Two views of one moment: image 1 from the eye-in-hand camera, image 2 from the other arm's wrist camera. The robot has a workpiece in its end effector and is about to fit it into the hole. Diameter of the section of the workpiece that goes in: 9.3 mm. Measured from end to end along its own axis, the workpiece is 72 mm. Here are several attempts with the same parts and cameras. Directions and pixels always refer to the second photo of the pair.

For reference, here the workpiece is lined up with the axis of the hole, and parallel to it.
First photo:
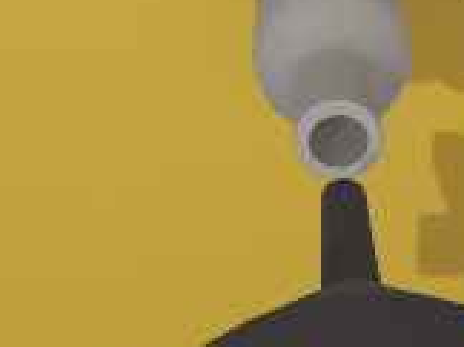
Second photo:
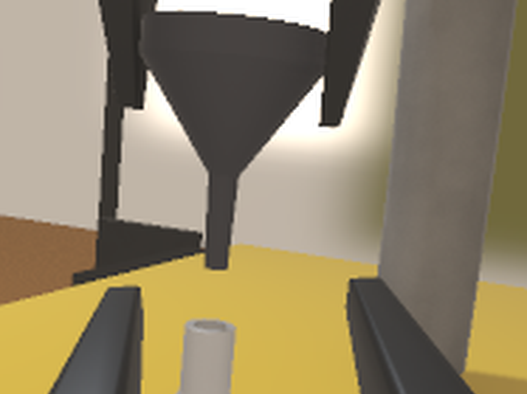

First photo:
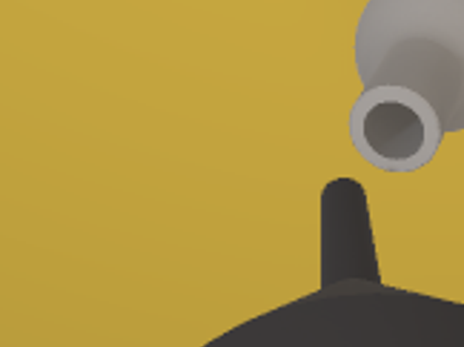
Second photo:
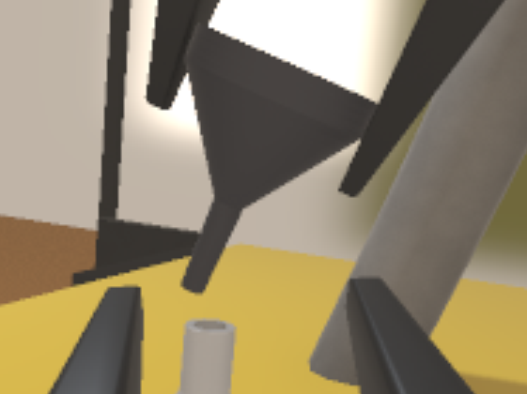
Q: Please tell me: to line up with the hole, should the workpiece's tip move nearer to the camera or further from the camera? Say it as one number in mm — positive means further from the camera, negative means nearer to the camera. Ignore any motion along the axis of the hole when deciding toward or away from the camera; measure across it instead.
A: 5.3
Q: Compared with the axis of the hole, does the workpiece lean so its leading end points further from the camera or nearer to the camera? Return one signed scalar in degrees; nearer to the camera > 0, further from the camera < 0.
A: -6.0
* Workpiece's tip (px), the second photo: (191, 288)
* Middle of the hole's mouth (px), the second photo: (210, 325)
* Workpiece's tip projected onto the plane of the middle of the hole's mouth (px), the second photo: (188, 327)

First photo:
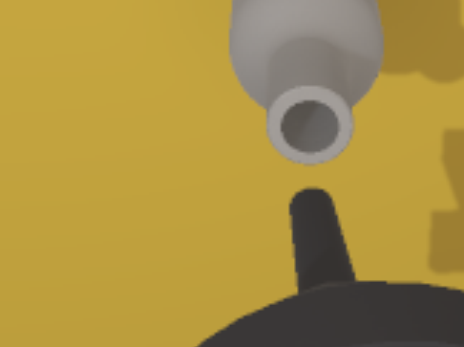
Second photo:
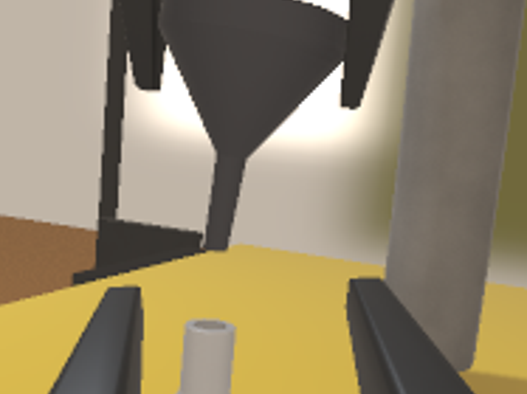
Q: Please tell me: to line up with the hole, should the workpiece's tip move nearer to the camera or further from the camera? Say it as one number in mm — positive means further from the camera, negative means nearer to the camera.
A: 1.5
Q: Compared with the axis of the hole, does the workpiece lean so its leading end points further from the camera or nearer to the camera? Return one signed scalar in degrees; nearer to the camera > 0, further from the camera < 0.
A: 1.2
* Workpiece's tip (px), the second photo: (215, 249)
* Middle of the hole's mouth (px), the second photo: (210, 325)
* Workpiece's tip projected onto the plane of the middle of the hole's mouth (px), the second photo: (208, 326)
